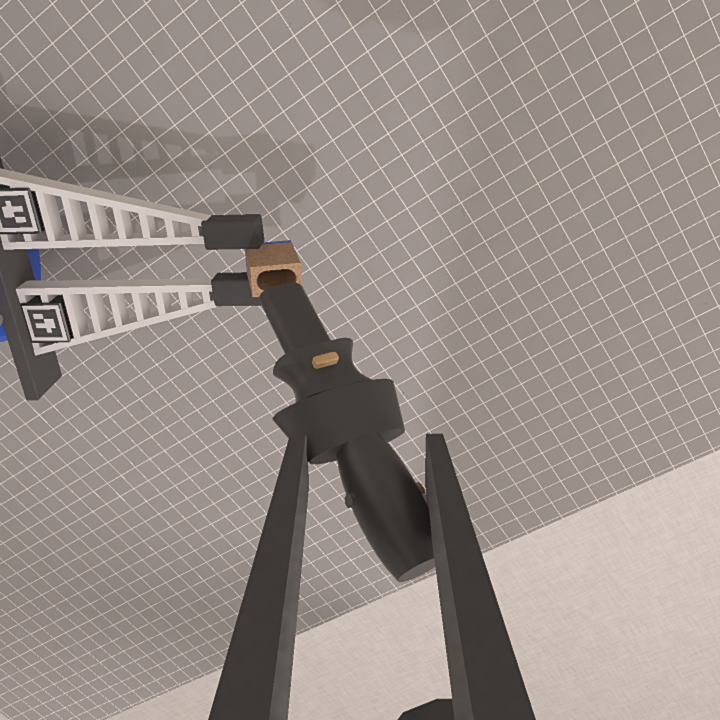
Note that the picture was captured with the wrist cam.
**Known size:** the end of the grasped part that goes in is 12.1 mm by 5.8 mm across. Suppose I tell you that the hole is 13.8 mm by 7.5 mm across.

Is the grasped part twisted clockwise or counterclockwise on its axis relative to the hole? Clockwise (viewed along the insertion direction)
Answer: clockwise
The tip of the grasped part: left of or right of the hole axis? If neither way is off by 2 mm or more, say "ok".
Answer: ok
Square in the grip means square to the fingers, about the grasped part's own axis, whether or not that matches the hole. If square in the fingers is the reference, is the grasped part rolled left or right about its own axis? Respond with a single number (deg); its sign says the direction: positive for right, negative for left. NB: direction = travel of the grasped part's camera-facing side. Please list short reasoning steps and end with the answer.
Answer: Across its tip, its midline runs from (259, 296) to (300, 287)
Square in the fingers, that would run from (259, 300) to (300, 284)
So it's rolled about 15° right
Answer: 15
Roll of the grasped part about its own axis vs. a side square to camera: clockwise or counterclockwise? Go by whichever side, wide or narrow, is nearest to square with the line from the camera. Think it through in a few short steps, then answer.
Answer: Across its tip, its midline runs from (259, 296) to (300, 287)
Square to the camera, that would run from (260, 302) to (300, 282)
So it's rolled about 24° clockwise
Answer: clockwise
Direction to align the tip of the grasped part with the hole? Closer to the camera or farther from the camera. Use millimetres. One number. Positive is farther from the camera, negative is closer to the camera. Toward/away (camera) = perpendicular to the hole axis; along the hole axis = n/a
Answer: 22.0
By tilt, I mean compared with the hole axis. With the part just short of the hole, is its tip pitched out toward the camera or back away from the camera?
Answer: Out toward the camera
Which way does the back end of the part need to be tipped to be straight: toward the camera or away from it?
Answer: The back end needs to be tipped toward the camera.
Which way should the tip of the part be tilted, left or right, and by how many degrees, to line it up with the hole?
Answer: Right, 7 degrees
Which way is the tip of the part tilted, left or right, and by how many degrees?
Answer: Left, 7 degrees
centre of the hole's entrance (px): (276, 280)
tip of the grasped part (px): (280, 292)
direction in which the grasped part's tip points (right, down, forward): [-0.42, -0.78, 0.45]
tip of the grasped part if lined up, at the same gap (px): (304, 364)
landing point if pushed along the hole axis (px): (256, 220)
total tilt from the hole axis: 33°
